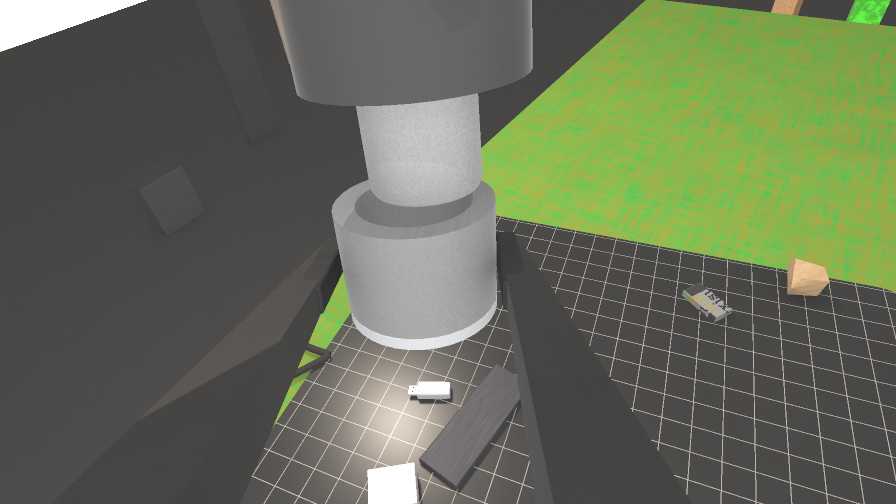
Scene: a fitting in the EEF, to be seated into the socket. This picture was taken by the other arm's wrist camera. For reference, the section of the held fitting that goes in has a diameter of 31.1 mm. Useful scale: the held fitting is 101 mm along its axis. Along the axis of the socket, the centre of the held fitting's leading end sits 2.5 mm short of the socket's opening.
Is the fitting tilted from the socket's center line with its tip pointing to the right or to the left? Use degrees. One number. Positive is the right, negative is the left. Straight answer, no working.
1.6
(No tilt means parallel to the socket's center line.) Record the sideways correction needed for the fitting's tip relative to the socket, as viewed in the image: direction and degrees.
Left, 1.6°
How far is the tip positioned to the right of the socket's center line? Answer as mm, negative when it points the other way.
4.0
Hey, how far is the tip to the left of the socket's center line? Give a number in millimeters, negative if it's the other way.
-4.0
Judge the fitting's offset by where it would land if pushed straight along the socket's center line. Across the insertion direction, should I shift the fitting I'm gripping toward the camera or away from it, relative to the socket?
I should shift it toward the camera.
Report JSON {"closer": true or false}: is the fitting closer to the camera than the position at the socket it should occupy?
{"closer": false}
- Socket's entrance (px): [413, 199]
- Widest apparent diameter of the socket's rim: 119 px
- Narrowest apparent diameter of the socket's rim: 49 px
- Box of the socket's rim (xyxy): [354, 177, 473, 227]
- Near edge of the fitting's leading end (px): [429, 205]
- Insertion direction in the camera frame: [0.06, 0.86, 0.50]
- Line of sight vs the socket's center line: 65.9°
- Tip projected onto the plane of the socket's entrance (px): [427, 192]
